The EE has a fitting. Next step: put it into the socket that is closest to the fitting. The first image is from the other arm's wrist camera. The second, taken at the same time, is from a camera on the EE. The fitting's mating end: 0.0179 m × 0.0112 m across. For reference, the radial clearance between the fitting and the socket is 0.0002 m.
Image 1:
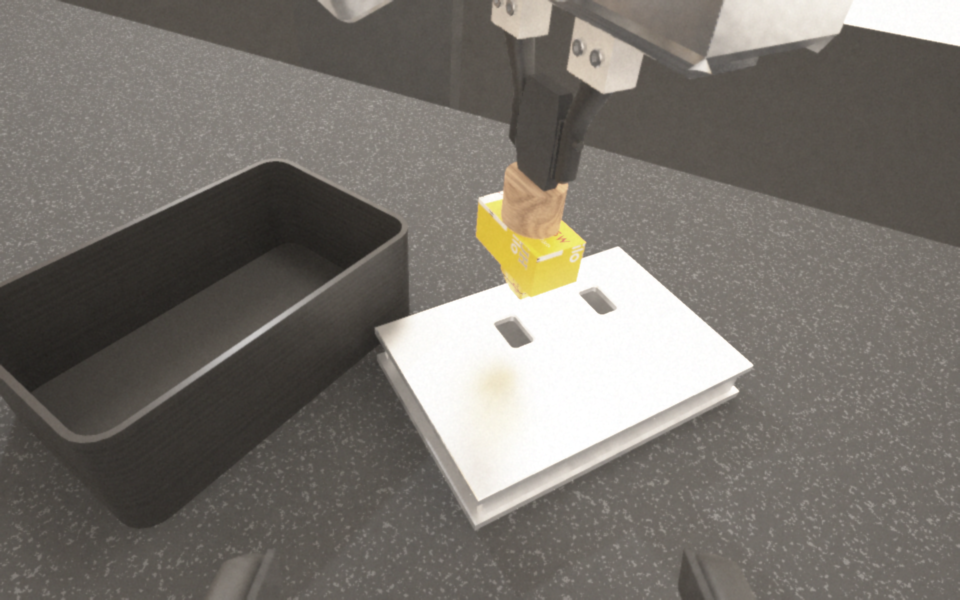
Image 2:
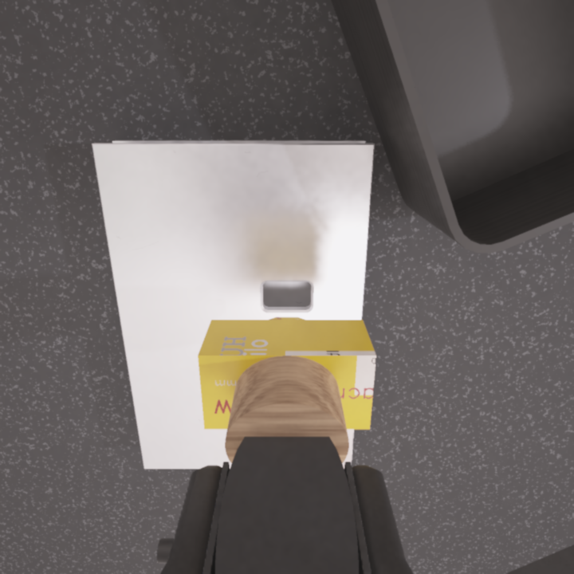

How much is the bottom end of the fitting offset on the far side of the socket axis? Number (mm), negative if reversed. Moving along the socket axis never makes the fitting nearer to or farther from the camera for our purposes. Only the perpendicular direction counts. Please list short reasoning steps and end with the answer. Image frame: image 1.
Image 1: leading end at [519, 292], socket at [513, 330]
Image 2: leading end at [287, 324], socket at [287, 296]
Let g be the gap along the axis, d the offset away from image 1's camera, and s the offset to the right in image 1
s ≈ 0.0 mm
In image 1 it looks 16.2 mm out along the axis: 0.71 g + 0.71 d = 16.2
In image 2 it looks 0.0 mm across the axis (right is positive): 0.79 d - 0.62 s = 0.0
Solving: g = 22.8 mm, d = 0.0 mm
Answer: 0.0

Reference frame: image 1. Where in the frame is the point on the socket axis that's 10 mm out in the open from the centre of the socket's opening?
[516, 314]

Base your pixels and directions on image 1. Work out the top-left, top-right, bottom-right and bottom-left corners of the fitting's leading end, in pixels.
[508, 287], [519, 283], [530, 296], [519, 300]

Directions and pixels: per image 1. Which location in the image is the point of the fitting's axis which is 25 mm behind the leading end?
[526, 244]

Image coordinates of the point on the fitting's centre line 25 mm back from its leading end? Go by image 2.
[287, 367]

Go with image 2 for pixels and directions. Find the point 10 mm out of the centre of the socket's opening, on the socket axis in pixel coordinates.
[287, 308]

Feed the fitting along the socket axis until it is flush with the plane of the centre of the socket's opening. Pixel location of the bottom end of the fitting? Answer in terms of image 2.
[287, 296]

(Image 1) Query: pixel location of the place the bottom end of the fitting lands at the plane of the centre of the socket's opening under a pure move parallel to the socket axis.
[513, 330]
